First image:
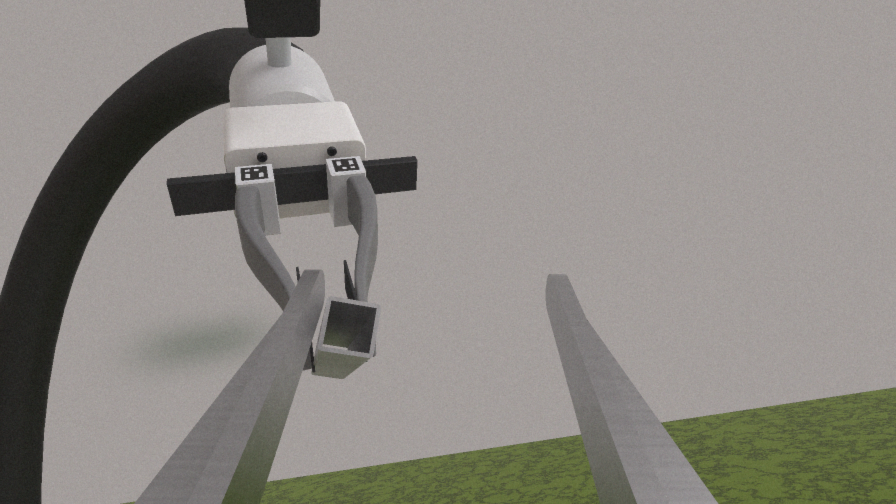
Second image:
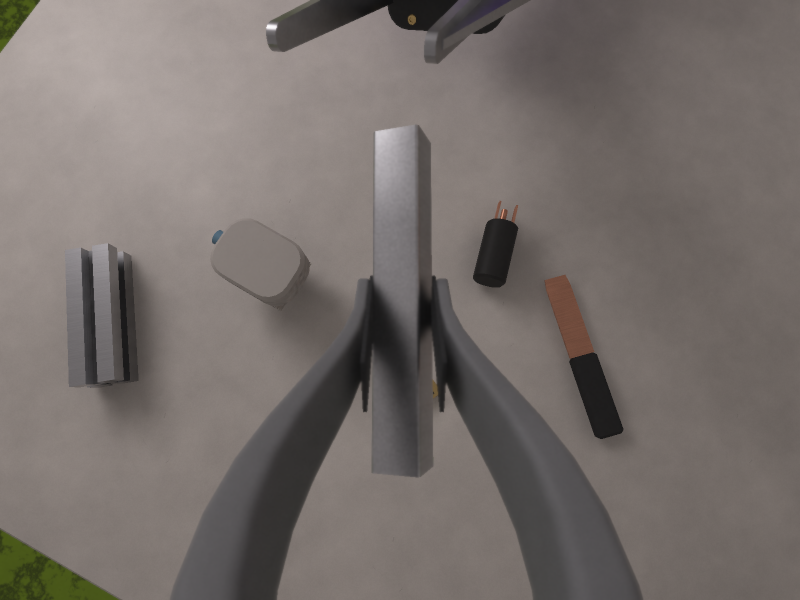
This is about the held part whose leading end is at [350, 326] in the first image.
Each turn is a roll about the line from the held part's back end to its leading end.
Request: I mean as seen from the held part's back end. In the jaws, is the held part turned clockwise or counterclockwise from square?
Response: Counterclockwise
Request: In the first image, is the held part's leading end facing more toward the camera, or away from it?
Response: Toward
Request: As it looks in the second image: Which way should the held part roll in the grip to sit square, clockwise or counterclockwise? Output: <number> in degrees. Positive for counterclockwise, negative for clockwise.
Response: -19.5
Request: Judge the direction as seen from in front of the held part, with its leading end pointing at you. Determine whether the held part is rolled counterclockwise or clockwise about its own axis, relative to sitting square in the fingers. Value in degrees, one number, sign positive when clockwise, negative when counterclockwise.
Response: 19.5
